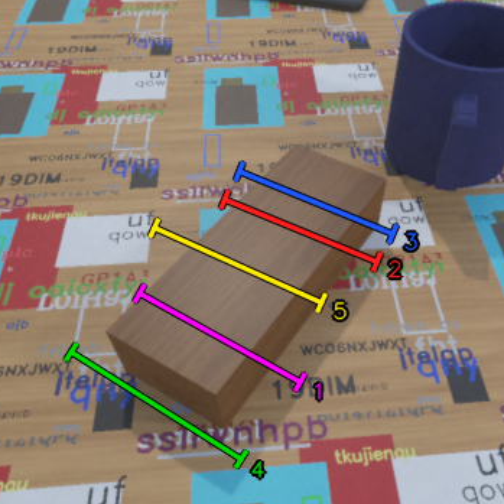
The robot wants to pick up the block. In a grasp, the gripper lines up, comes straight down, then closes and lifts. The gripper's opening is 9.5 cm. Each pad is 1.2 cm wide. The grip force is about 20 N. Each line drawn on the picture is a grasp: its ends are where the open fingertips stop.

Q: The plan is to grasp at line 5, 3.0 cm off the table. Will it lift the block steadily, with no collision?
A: Yes.
